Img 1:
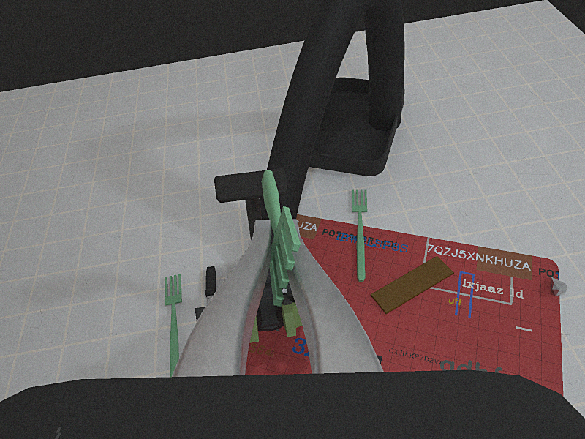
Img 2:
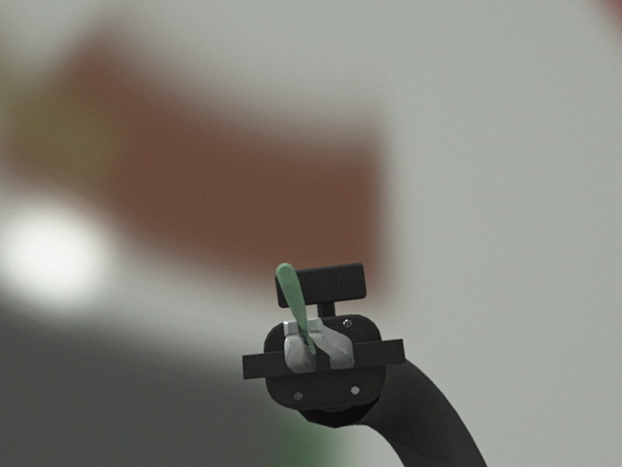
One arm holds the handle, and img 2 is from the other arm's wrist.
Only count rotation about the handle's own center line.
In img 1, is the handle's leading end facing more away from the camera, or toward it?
away
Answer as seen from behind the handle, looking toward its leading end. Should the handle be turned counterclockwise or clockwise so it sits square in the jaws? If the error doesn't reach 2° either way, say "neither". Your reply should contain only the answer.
counterclockwise
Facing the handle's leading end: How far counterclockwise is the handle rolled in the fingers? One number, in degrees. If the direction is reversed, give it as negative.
17
